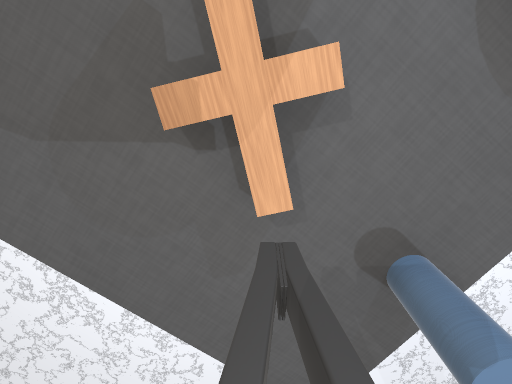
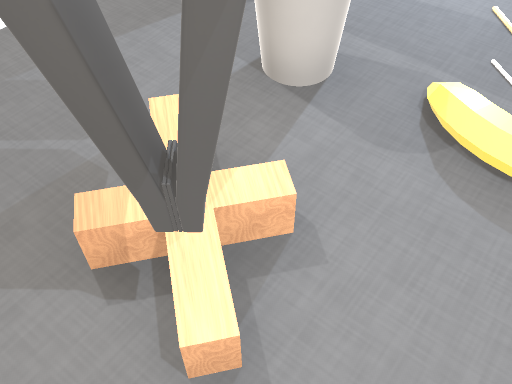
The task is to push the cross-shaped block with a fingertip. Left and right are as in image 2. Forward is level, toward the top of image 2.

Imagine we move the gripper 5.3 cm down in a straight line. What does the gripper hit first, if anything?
Nothing
